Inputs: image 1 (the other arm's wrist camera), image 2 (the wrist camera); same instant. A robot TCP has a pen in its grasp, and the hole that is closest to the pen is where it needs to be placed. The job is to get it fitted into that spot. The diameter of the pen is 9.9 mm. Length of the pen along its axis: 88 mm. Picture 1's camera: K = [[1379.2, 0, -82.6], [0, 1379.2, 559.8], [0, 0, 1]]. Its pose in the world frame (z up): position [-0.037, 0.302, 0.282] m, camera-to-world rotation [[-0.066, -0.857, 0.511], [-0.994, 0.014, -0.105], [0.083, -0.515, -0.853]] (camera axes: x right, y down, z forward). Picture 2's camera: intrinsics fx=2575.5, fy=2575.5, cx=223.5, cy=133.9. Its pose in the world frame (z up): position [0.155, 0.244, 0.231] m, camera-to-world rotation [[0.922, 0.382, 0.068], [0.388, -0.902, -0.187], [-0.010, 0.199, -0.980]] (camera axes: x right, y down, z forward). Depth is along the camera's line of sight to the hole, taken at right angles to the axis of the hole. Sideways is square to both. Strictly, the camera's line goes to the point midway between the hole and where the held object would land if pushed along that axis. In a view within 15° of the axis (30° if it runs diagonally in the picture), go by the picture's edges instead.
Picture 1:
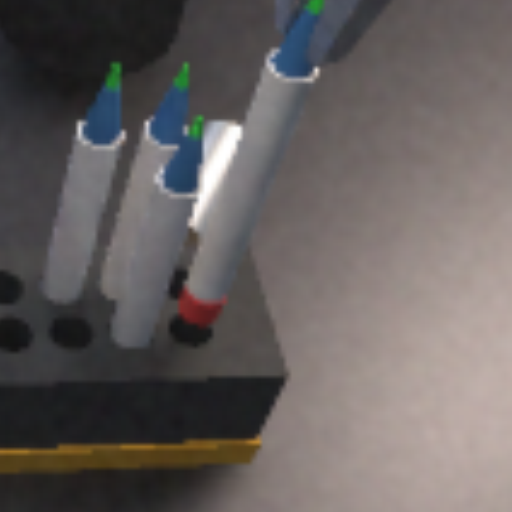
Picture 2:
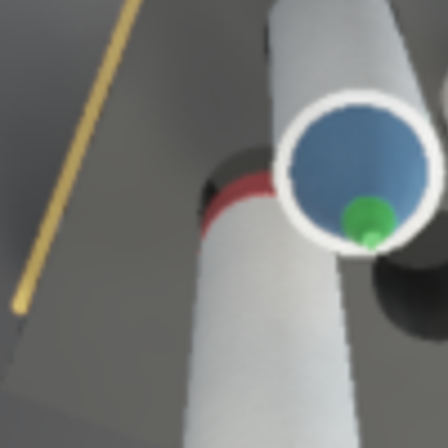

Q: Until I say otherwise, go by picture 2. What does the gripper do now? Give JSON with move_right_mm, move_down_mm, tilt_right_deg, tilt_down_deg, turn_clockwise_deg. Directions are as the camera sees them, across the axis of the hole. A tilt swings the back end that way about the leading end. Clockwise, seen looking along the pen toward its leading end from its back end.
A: {"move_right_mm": 0.0, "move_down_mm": -0.2, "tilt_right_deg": 0, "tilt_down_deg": 0, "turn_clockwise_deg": 0}
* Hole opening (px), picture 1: [190, 329]
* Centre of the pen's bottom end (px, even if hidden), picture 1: [197, 312]
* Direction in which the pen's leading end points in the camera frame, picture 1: [-0.08, 0.51, 0.85]
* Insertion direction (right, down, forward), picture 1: [-0.08, 0.51, 0.85]
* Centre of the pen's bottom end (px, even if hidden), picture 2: [266, 233]
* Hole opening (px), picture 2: [266, 212]
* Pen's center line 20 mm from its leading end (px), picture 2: [268, 302]
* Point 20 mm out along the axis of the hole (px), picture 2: [268, 277]
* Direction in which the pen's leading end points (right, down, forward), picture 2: [0.01, -0.20, 0.98]
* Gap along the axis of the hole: 6 mm
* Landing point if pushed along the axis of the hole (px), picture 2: [266, 214]
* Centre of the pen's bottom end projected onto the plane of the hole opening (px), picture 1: [190, 329]
